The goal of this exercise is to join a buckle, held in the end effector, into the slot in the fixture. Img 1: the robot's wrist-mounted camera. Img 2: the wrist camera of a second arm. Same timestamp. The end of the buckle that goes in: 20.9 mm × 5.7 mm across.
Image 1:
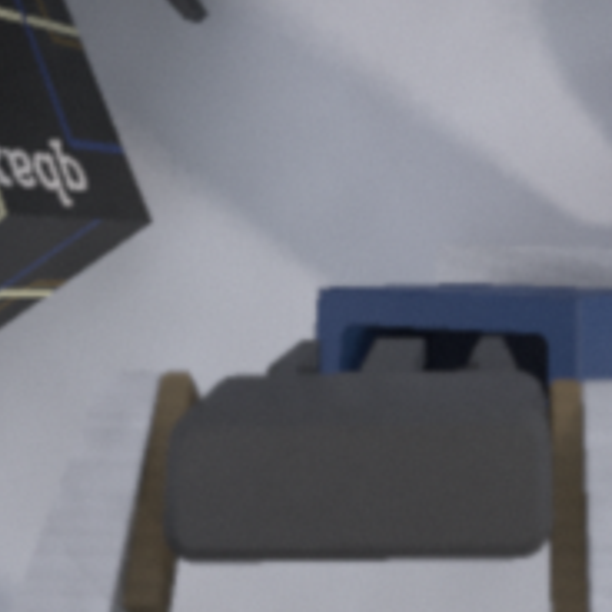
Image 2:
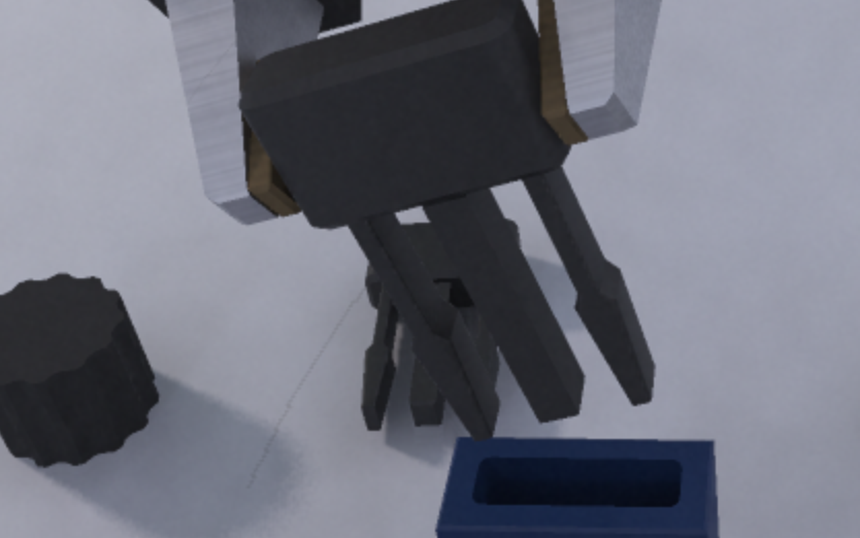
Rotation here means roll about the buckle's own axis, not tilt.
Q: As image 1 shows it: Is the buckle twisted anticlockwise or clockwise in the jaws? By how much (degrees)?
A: anticlockwise, 2°
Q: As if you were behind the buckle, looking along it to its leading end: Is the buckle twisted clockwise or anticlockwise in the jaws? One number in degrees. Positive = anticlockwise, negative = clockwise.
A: 2
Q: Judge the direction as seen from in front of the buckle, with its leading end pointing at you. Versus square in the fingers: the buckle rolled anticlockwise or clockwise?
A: clockwise
